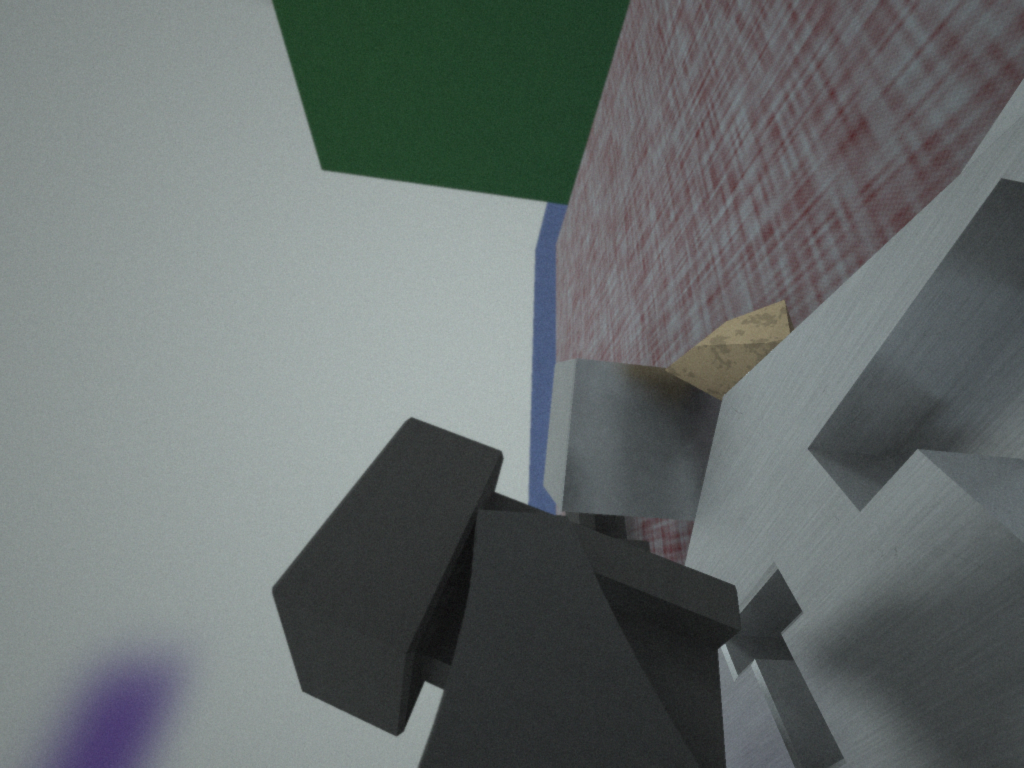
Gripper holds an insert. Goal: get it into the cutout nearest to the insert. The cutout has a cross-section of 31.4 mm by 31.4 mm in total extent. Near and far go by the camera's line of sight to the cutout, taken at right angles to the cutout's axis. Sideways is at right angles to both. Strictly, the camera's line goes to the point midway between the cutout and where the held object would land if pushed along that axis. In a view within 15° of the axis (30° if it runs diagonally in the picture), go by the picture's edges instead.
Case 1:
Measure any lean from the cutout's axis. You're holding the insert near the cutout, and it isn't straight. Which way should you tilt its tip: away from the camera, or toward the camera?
away
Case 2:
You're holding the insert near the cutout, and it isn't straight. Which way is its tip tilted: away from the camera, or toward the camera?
toward
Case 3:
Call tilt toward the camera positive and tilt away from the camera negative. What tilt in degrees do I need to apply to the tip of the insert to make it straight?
-3°
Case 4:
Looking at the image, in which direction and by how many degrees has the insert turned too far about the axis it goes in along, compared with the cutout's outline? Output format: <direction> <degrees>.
clockwise 3
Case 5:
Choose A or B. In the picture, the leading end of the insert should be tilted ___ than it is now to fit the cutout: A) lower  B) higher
B
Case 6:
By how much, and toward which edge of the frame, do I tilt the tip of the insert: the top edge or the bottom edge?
19° toward the top edge
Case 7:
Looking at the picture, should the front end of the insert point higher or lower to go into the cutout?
higher
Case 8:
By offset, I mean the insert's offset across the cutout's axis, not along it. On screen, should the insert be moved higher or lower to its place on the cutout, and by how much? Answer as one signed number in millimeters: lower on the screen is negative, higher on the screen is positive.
+4 mm
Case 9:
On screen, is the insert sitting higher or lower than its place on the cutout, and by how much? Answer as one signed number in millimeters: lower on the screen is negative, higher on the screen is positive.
-4 mm
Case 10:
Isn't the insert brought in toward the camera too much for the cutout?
Yes
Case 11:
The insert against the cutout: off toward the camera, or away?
toward the camera
